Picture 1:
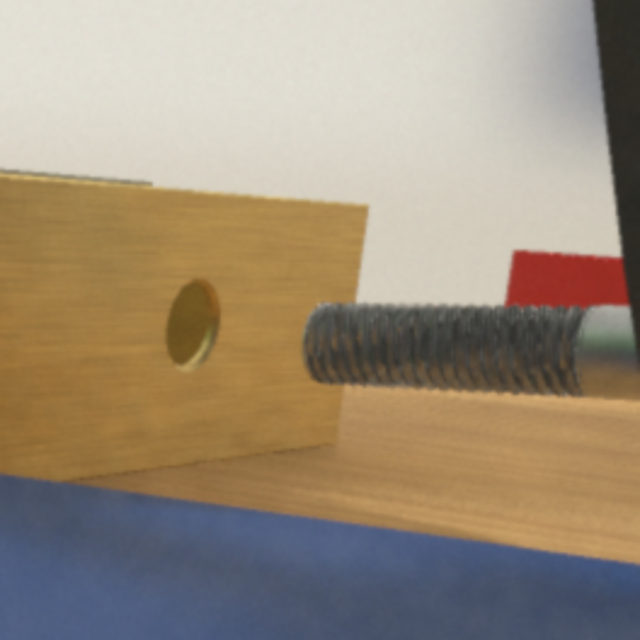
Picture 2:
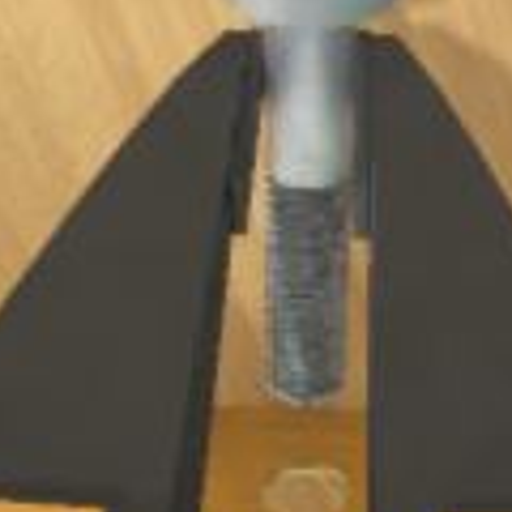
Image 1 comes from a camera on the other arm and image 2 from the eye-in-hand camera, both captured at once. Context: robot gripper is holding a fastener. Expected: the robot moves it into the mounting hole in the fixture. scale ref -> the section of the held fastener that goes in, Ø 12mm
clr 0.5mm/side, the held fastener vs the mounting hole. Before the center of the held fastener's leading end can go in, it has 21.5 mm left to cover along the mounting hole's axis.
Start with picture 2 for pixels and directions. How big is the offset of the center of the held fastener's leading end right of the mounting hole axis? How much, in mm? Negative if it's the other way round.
0.0

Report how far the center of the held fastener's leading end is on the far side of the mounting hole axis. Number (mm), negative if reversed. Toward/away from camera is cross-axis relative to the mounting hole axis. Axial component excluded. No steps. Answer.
-0.2

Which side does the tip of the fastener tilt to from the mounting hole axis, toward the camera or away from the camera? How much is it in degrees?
6 deg away

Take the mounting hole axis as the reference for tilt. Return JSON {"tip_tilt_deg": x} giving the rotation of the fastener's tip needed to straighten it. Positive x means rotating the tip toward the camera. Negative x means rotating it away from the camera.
{"tip_tilt_deg": 6}
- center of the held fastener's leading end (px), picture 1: [321, 343]
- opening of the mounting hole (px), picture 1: [193, 325]
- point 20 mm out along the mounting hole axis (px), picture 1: [311, 343]
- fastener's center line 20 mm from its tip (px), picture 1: [457, 347]
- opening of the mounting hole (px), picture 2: [304, 491]
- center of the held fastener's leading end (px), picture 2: [305, 378]
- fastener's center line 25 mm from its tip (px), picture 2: [306, 241]
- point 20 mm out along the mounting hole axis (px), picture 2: [305, 386]
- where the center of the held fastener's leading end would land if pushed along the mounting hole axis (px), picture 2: [304, 492]
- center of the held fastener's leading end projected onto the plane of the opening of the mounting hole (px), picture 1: [194, 323]

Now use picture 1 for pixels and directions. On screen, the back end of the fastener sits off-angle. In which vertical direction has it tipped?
Up

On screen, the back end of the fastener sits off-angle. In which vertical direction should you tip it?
Down
